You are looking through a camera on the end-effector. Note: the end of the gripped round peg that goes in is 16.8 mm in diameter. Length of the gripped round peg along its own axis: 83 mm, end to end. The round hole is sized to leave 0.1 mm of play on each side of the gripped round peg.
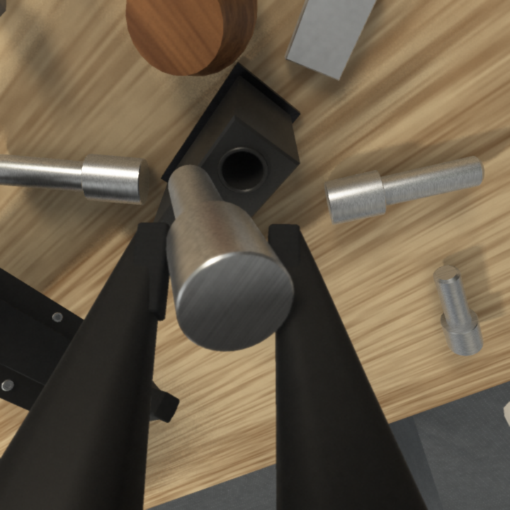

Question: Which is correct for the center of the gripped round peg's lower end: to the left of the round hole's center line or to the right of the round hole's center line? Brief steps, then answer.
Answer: Tip at x=189, y=184, round hole at x=242, y=172
Gap along the axis ≈ 7.6 mm
Pushed straight in, it lands at x=191, y=175
Its miss has a component of 49.4 px left
Scale that way ≈ 2.47 px/mm
Offset = 49.4 / 2.47 = 20.0 mm
=> left
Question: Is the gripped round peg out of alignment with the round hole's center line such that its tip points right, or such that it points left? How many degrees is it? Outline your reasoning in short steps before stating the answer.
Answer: Tip at x=189, y=184
50 mm back along its center line: x=211, y=239
If it were straight, that would be at x=166, y=267
The difference has a component of 39.6 px right
At about 3.51 px/mm, that's 39.6 / 3.51 = 11.3 mm
Its back end leans asin(11.3 / 50) = 13° that way, so its tip points left
=> left, 13 degrees
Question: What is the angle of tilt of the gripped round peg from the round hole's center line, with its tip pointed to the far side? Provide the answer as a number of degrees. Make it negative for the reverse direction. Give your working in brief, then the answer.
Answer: Tip at x=189, y=184
50 mm back along its center line: x=211, y=239
If it were straight, that would be at x=166, y=267
The difference has a component of 29.5 px to the near side
At about 2.66 px/mm, that's 29.5 / 2.66 = 11.1 mm
Its back end leans asin(11.1 / 50) = 13° that way, so its tip points to the far side
=> 13
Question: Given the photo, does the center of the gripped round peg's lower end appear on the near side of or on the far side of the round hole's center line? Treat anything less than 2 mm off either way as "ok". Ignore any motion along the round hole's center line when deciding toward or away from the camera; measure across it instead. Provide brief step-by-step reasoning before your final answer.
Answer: Tip at x=189, y=184, round hole at x=242, y=172
Gap along the axis ≈ 7.6 mm
Pushed straight in, it lands at x=191, y=175
Its miss has a component of 12.9 px to the far side
Scale that way ≈ 2.21 px/mm
Offset = 12.9 / 2.21 = 5.8 mm
=> far side
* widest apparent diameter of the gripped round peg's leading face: 33 px
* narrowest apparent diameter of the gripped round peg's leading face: 31 px
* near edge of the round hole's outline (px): x=246, y=152
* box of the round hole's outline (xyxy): [221, 152, 263, 190]
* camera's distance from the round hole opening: 16.0 cm
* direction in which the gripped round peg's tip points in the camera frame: [-0.27, -0.47, 0.84]
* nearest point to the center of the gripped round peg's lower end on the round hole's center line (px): x=242, y=180
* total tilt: 18 degrees
